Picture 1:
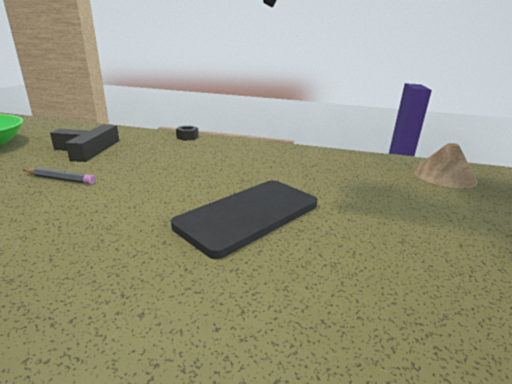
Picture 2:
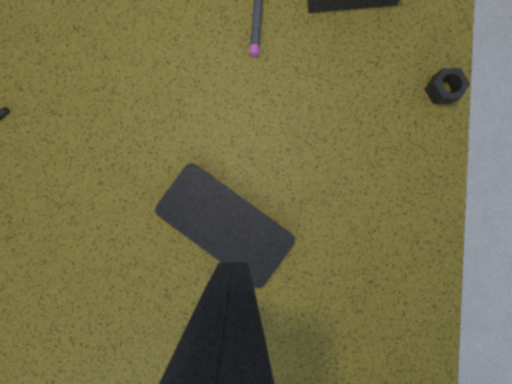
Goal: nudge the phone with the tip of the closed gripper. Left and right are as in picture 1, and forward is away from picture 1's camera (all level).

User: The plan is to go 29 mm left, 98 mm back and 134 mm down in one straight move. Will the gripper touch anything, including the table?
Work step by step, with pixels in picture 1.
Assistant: Path of the gripper's tip: (267, 5) to (220, 208)
Height above the table: 182 mm to 47 mm
Nothing is in the way.
Answer: No.
